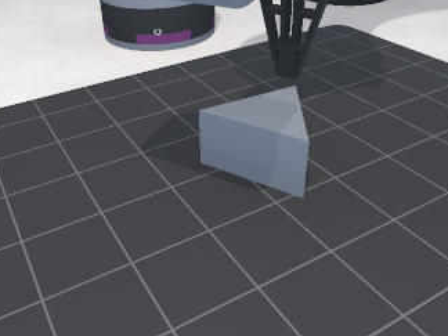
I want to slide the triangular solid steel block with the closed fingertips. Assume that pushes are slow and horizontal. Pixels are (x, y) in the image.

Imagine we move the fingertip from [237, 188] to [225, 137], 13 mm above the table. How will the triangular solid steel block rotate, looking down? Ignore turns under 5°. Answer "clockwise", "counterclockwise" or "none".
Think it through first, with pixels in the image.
In the image, it goes mostly up.
The center of mass is at [265, 137].
The push's line passes left of the center of mass.
Pushing up, left of the center of mass, turns it clockwise.
Answer: clockwise
